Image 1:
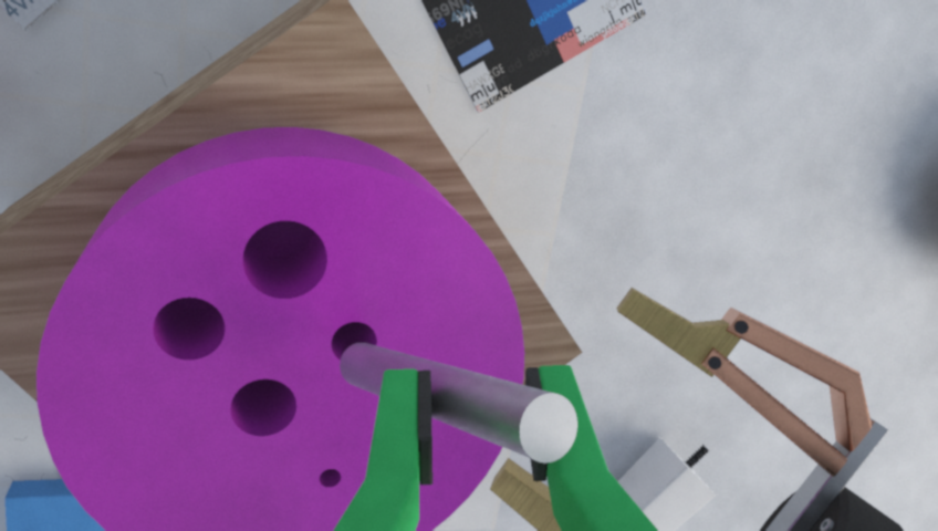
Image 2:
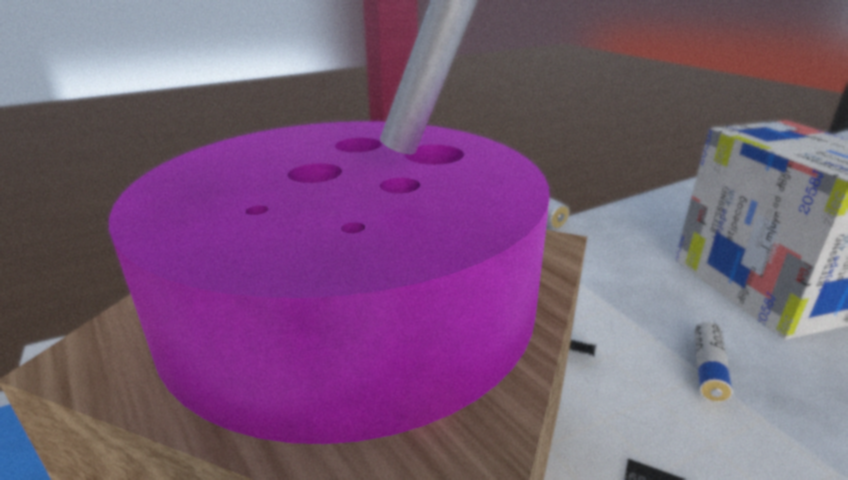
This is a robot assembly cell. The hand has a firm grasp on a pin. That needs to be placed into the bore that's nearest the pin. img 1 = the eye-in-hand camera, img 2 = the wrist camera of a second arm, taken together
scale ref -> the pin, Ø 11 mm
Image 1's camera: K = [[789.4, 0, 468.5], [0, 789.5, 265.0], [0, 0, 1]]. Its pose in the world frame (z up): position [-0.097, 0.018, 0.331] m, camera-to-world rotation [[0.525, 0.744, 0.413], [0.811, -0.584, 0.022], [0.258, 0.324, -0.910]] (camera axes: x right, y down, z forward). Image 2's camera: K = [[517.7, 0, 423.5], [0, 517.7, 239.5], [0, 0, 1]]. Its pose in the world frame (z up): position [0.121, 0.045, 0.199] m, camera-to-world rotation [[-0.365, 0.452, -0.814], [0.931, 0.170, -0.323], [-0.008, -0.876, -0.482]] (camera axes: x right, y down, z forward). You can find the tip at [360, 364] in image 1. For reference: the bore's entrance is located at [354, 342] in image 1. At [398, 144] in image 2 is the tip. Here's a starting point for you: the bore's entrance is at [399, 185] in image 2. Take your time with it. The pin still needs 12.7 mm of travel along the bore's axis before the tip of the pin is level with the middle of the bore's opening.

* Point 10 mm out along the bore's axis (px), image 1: [359, 359]
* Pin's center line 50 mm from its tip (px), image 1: [450, 394]
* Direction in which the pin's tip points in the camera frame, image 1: [-0.47, -0.01, 0.88]
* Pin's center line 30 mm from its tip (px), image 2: [437, 42]
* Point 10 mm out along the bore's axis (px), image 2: [398, 153]
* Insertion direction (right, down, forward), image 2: [0.01, 0.88, 0.48]
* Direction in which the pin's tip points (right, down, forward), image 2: [-0.37, 0.80, 0.47]
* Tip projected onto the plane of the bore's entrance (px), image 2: [399, 185]
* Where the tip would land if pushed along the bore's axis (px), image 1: [354, 343]

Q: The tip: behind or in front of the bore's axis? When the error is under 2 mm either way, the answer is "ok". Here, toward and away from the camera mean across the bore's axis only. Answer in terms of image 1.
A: ok

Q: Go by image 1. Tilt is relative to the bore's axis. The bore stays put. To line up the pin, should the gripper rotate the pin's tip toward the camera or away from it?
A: Rotate the tip 14° toward the camera.

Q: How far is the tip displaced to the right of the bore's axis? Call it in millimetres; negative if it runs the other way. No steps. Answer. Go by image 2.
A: -0.2
